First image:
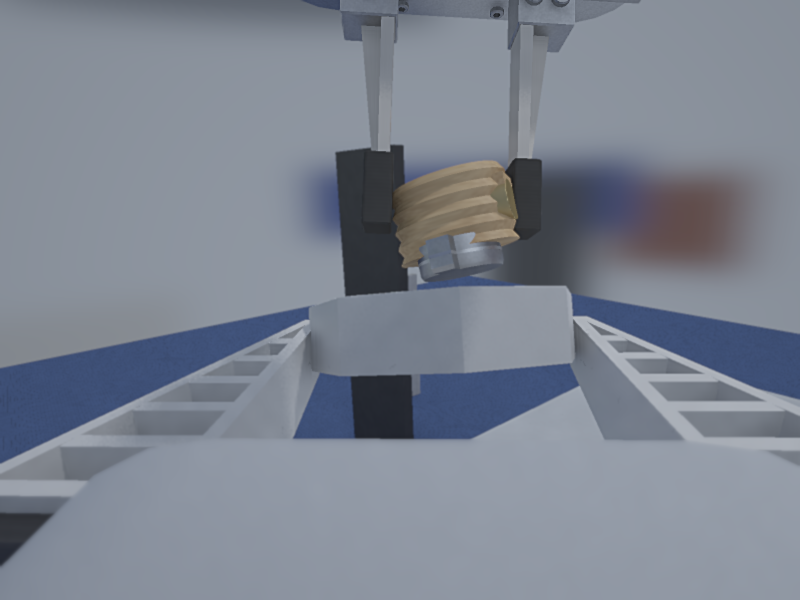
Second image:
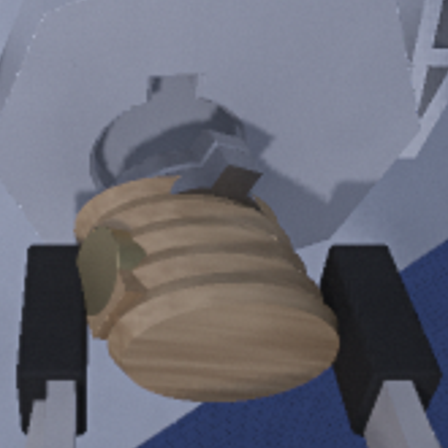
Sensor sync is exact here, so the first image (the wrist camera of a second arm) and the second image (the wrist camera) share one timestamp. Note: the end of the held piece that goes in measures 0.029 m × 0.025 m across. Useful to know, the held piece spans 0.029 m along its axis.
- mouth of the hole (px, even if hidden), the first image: (461, 300)
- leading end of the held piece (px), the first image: (462, 273)
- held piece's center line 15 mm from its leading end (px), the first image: (452, 224)
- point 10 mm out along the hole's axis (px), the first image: (459, 266)
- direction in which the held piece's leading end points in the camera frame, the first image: [0.20, 0.98, -0.07]
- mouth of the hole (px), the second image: (169, 159)
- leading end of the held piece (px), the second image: (169, 204)
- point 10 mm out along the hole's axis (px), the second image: (180, 201)
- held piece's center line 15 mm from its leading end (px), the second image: (201, 276)
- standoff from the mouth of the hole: 8 mm
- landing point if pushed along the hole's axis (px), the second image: (161, 170)
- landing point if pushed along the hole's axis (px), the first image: (464, 300)

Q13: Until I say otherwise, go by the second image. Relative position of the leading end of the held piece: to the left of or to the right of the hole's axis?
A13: left

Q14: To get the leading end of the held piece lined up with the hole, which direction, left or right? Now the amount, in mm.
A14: 2 mm right

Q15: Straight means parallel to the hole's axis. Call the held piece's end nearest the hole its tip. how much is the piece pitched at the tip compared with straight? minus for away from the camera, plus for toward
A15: +2°

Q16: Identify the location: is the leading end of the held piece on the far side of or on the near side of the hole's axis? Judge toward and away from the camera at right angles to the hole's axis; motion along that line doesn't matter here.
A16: far side

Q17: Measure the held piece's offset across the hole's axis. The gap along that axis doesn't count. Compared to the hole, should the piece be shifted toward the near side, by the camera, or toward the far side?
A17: Toward the near side, 2 mm.

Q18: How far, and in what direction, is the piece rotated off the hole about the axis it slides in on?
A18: 27 degrees clockwise

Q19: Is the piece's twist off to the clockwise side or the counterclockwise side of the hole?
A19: clockwise

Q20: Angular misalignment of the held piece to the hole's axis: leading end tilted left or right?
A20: left
